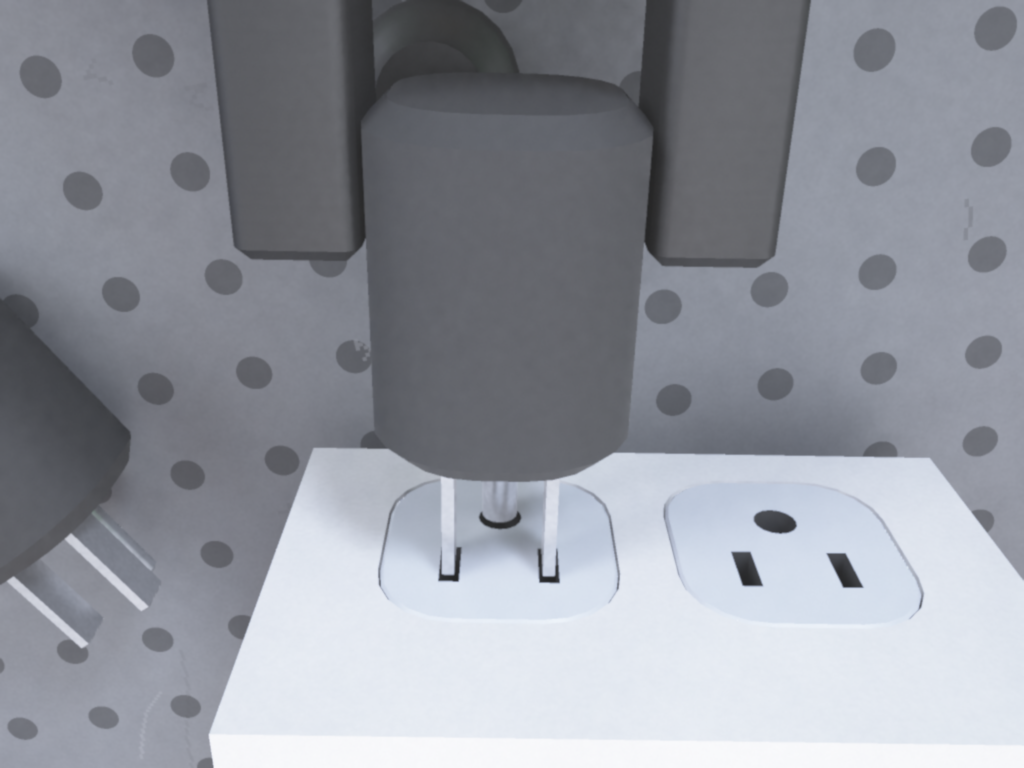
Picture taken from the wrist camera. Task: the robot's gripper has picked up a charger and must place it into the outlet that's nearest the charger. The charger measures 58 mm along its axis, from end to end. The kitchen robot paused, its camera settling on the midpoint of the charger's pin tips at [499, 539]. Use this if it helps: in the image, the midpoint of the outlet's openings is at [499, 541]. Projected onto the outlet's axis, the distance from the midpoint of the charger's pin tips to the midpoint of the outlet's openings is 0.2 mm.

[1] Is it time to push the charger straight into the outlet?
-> Yes. It's lined up and straight, so guide it straight in.
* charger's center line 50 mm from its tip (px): [506, 168]
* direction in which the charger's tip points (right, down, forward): [-0.02, 0.90, 0.43]
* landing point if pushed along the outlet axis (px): [499, 540]
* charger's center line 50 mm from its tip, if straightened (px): [505, 168]
